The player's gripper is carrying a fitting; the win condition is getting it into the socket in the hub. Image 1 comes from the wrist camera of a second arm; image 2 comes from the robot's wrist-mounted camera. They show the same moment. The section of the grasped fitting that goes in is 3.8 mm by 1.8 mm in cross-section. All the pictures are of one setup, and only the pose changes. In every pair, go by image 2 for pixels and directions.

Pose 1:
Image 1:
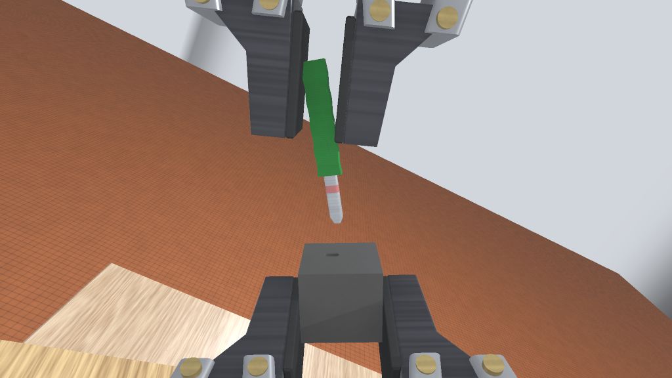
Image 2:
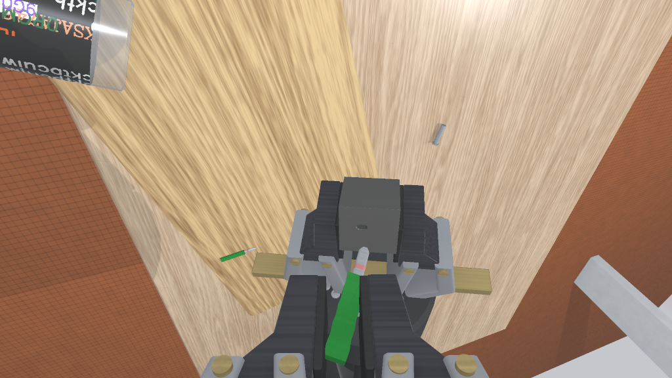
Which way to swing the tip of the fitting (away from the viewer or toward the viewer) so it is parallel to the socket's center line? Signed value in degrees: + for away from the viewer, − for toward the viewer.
+1
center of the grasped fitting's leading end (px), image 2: (365, 247)
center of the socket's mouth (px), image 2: (361, 227)

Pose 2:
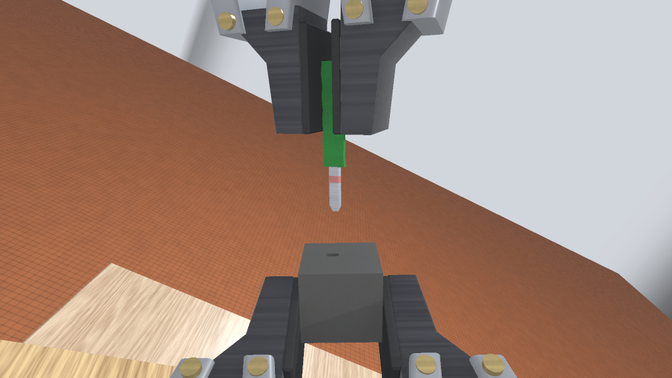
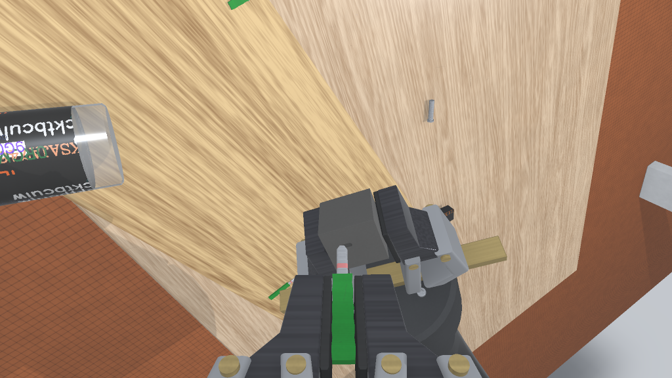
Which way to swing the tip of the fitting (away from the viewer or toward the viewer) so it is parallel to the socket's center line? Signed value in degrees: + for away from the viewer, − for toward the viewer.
0
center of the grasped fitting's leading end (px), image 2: (341, 246)
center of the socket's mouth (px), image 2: (346, 245)

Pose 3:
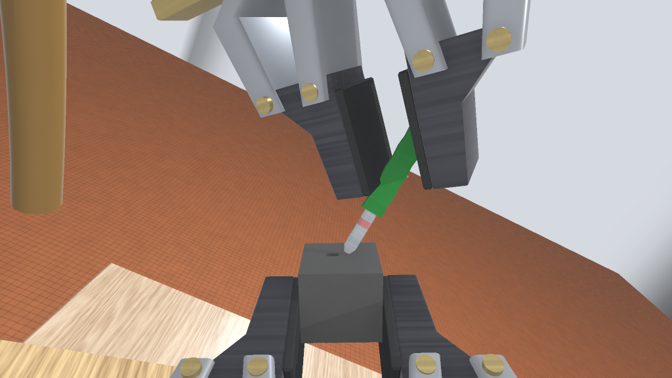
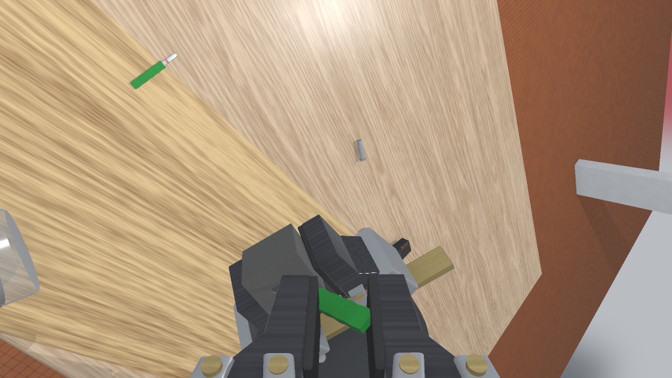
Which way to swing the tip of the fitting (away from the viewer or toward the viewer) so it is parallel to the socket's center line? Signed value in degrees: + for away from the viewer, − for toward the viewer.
-19
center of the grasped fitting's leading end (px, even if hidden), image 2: (287, 283)
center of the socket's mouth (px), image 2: (276, 288)

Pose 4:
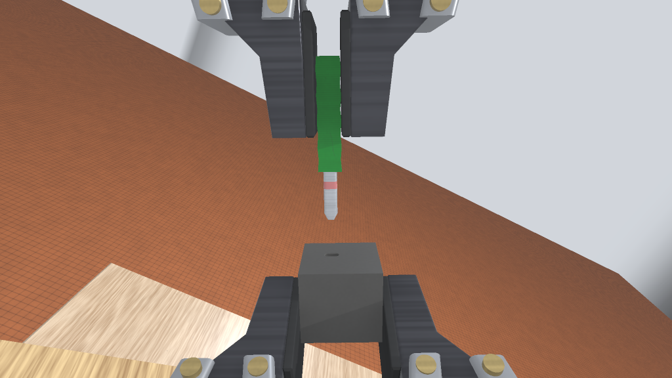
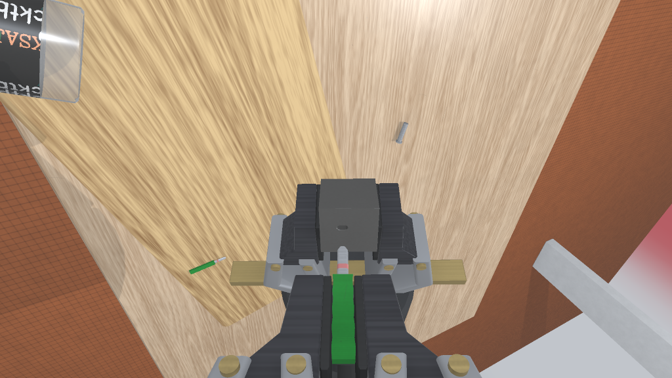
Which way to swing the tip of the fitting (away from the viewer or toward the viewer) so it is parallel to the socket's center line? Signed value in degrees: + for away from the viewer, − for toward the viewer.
0
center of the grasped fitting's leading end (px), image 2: (342, 247)
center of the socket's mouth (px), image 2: (342, 227)
